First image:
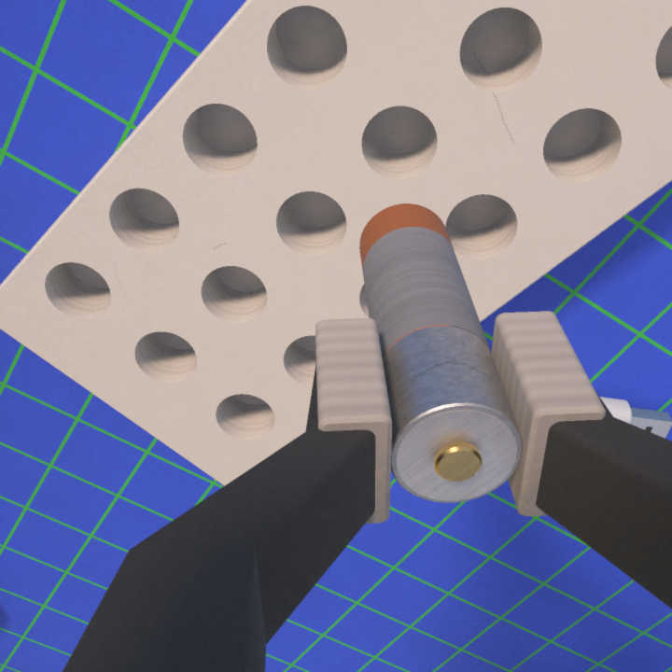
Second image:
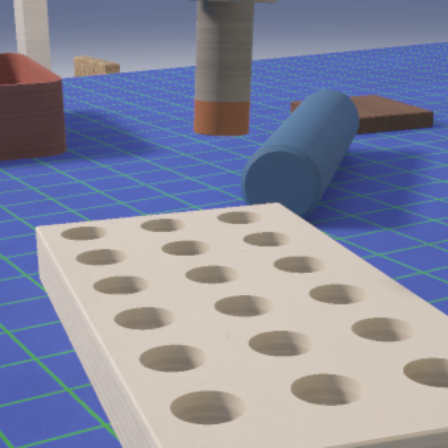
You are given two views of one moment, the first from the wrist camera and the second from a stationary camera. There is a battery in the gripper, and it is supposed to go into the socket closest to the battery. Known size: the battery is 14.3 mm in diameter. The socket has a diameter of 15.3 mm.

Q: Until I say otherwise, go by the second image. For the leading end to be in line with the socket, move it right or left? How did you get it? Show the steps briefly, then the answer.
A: Leading end at (221, 133), socket at (213, 274)
Gap along the axis ≈ 38.9 mm
Pushed straight in, it lands at (222, 275)
Its miss has a component of 9.2 px right
Scale that way ≈ 3.66 px/mm
Offset = 9.2 / 3.66 = 2.5 mm
So: Left
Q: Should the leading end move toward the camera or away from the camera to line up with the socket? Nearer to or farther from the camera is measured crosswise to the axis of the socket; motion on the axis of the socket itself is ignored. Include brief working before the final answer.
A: The second image: leading end at (221, 133), socket at (213, 274)
The first image: leading end at (403, 243), socket at (399, 143)
Let g be the gap along the axis, d the offset away from the second image's camera, and s the offset to the right in the second image
s ≈ 2.5 mm
In the second image it looks 36.4 mm out along the axis: 0.95 g + 0.32 d = 36.4
In the first image it looks -0.1 mm across the axis (right is positive): 0.93 d + 0.38 s = -0.1
Solving: g = 38.7 mm, d = -1.1 mm
So: Away
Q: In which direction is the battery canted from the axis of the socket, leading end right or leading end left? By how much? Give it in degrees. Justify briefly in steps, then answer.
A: Leading end at (221, 133)
30 mm back along its center line: (225, 12)
If it were straight, that would be at (220, 12)
The difference has a component of 5.2 px right
At about 4.02 px/mm, that's 5.2 / 4.02 = 1.3 mm
Its tail end leans asin(1.3 / 30) = 2° that way, so its leading end points left
So: Left, 2 degrees
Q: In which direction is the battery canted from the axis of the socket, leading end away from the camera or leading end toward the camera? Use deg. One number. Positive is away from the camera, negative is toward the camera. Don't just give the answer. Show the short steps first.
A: If it were straight, the battery would be seen about 79° from end-on
It's seen about 84° from end-on
Its tail end leans 84 - 79 = 5° away from the camera, so its leading end points toward the camera
So: -5
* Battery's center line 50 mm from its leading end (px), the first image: (456, 457)
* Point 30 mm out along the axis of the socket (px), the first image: (402, 205)
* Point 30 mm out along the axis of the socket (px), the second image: (211, 166)
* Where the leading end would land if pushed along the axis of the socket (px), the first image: (399, 156)
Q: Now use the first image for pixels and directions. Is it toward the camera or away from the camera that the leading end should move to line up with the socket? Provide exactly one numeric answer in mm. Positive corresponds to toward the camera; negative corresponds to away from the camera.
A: 2.8
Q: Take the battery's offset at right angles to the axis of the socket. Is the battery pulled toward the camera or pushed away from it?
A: pushed
